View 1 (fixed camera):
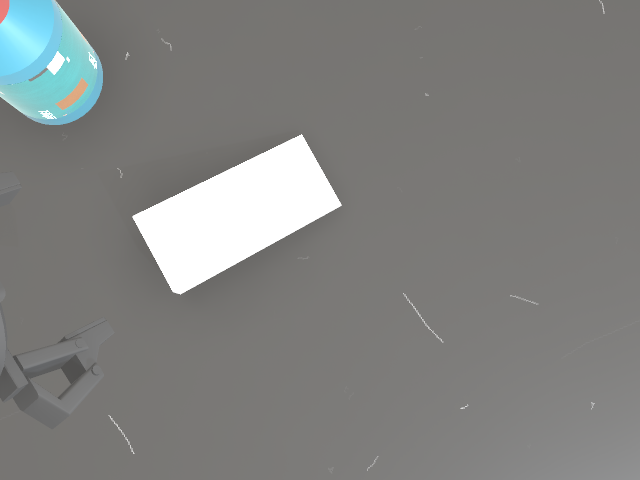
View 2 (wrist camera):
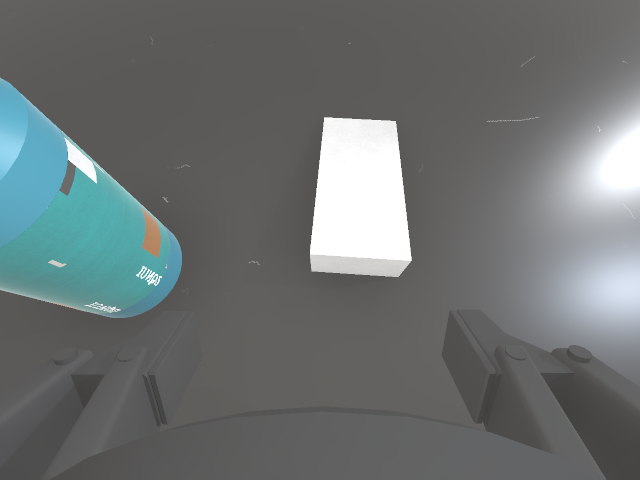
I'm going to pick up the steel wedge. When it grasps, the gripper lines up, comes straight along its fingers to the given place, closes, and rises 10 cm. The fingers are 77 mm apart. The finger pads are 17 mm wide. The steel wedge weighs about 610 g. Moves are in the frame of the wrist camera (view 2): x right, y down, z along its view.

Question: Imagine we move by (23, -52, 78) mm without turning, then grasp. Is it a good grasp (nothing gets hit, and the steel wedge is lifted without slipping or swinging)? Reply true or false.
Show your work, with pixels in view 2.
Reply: Open fingertips: (292, 199) and (431, 198)
Their height above the table: 13 mm
Way in: clear.
The fingers overlap it by 26 mm from their tips.
Width at the pads: 48 mm
Once gripped, the pads press on it head-on.
Weight: about 610 g
Center of mass: (358, 203)
The pads can hold that.
Answer: true

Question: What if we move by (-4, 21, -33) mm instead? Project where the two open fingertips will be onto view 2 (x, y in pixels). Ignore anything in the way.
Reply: (119, 477) and (484, 476)

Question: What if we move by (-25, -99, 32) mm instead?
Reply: (167, 72) and (353, 71)

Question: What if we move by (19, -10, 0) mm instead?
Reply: (258, 303) and (504, 302)

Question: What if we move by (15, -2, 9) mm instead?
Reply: (252, 320) and (477, 319)

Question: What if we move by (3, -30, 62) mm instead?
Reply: (251, 238) and (403, 237)

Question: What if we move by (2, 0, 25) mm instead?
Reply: (228, 315) and (424, 314)

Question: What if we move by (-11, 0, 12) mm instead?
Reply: (181, 323) and (400, 322)
